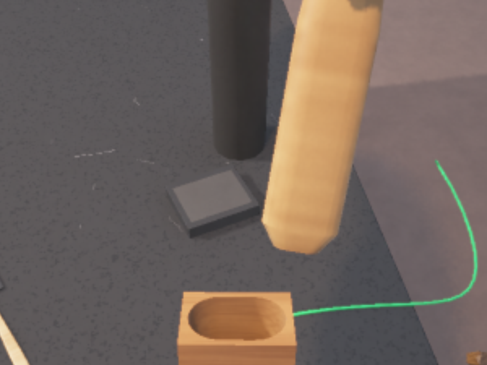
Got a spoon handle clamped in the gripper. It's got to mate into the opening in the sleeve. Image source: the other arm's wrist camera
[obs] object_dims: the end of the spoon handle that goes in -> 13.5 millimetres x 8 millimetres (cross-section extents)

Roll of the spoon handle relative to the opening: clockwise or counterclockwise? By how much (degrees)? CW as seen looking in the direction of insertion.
Clockwise, 1.9°

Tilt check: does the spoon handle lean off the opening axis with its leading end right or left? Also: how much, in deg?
Left, 7.9°

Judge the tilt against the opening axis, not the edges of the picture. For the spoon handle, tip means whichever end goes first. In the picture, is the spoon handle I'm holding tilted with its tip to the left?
Yes

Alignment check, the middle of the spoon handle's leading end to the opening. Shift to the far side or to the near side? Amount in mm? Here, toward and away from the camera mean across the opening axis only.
Near side, 8.8 mm

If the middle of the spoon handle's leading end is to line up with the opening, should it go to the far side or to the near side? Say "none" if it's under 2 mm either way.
Near side

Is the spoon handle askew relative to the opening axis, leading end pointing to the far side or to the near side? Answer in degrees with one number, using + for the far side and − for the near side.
-17.8

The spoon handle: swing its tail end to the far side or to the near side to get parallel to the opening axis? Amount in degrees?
Near side, 17.8°

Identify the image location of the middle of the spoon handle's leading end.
(295, 248)

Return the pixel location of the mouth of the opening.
(236, 317)

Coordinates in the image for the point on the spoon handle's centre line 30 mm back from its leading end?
(328, 77)

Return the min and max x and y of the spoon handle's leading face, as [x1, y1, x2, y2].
[273, 242, 318, 254]

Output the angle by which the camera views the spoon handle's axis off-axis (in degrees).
74.9°

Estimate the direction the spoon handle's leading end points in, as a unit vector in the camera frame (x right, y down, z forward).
[-0.15, 0.96, 0.26]

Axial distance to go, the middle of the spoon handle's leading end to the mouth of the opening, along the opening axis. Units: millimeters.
9.2 mm

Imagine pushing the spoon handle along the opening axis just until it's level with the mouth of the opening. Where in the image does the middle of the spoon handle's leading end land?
(293, 289)
